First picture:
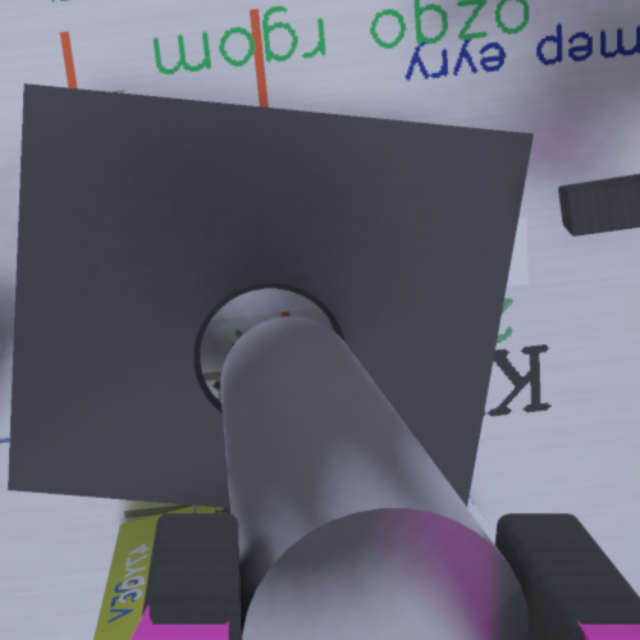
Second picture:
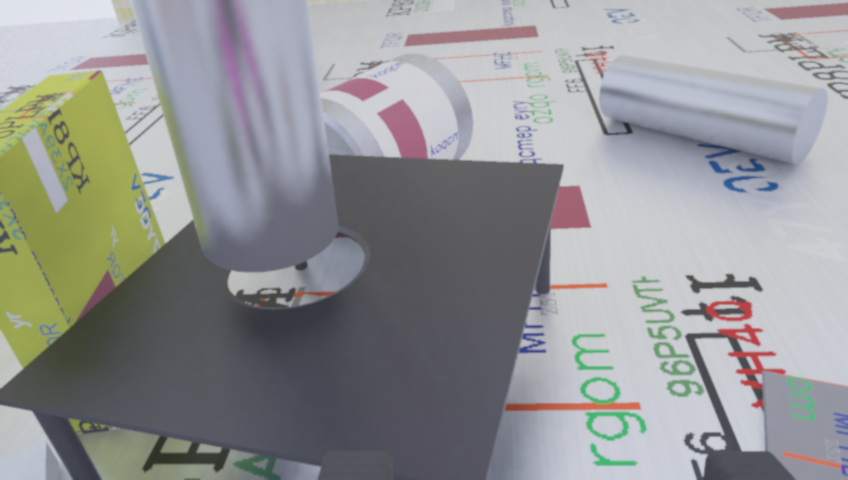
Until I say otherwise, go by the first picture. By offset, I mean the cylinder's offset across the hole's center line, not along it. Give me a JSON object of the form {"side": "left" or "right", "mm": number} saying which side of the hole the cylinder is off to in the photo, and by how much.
{"side": "right", "mm": 3.1}
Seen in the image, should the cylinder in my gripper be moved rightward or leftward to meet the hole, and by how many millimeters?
Leftward, 3.1 mm
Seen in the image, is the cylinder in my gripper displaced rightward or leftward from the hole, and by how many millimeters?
Rightward, 3.1 mm
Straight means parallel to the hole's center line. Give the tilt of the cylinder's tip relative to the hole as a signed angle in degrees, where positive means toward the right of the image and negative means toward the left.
-2°
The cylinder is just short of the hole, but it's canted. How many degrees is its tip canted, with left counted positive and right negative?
+2°
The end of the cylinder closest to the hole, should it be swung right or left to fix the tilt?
It should be swung right.
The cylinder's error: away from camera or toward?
Away from the camera.
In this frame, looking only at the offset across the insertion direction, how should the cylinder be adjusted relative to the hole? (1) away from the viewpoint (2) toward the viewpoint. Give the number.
2
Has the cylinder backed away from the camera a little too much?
Yes
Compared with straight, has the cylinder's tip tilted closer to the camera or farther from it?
Farther from the camera.
